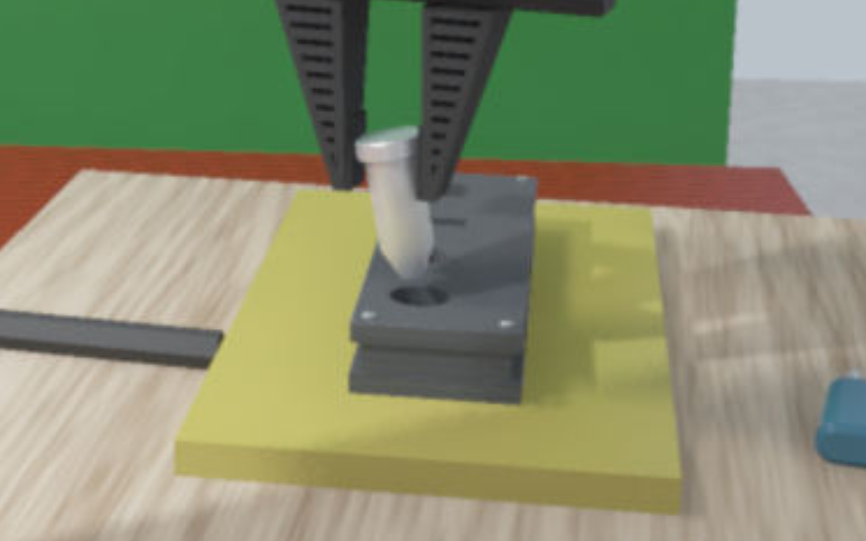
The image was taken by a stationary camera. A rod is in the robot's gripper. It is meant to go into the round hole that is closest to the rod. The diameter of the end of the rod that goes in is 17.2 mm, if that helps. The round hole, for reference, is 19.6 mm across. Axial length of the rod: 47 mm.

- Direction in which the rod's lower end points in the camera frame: [0.18, 0.97, 0.17]
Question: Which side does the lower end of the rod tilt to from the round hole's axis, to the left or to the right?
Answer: Right
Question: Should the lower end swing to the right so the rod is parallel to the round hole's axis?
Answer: No
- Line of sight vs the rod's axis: 74°
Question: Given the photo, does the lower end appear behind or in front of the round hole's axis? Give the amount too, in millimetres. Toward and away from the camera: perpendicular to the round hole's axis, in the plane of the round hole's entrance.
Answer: Unclear from this view: probably between 10 mm in front and 1 mm behind. I'd look again from closer, or from another side.
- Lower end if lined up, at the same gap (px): (420, 275)
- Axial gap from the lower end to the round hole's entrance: 7 mm
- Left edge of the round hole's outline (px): (388, 294)
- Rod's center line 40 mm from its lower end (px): (391, 155)
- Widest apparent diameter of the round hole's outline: 61 px
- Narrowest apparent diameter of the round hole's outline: 20 px
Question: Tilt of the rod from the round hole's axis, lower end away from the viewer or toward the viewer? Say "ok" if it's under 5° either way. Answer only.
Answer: ok
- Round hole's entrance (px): (419, 296)
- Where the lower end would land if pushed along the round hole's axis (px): (412, 296)
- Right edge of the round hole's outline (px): (450, 297)
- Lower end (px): (412, 276)
